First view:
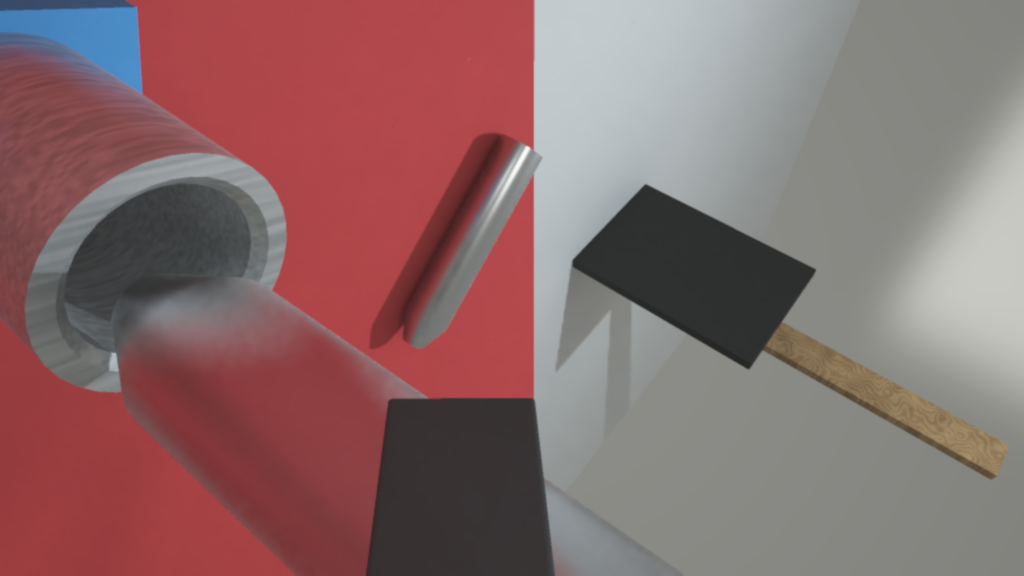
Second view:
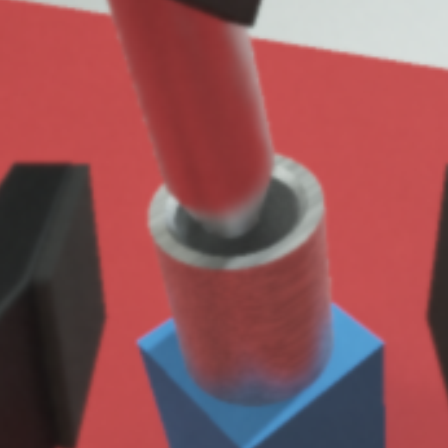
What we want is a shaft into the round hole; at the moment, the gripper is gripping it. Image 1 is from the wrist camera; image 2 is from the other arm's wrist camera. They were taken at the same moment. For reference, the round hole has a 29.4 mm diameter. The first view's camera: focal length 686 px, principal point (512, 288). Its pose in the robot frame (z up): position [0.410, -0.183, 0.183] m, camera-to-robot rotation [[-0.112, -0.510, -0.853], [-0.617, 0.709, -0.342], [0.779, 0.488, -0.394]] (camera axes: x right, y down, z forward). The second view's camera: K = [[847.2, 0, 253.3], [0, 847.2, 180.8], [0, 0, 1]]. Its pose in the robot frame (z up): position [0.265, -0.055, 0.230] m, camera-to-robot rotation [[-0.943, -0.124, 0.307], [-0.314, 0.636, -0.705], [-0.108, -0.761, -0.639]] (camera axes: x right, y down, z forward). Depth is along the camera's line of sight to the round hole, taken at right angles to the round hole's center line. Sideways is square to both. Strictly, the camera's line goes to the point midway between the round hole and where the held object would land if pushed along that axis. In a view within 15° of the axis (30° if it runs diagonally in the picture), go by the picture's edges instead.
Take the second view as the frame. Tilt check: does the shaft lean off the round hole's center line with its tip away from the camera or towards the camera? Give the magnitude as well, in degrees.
Towards, 3 degrees

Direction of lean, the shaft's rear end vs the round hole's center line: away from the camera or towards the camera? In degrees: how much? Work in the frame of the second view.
Away, 3 degrees

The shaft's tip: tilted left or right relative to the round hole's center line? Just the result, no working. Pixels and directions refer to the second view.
Right

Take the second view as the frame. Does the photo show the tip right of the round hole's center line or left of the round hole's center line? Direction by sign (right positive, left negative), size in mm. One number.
-1.3

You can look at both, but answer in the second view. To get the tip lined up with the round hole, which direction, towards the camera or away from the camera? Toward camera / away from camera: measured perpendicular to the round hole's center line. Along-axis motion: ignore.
Away

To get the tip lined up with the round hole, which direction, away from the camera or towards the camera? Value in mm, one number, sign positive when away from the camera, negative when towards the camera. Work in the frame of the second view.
+5.4
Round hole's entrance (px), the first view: (175, 278)
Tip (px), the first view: (153, 310)
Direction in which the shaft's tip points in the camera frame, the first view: [-0.78, -0.43, 0.46]
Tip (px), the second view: (232, 220)
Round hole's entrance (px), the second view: (235, 205)
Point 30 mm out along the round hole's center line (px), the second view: (217, 98)
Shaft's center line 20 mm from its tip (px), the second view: (213, 148)
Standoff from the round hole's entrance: 0.7 mm
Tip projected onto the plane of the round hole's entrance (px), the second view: (232, 222)
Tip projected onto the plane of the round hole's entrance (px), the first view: (151, 307)
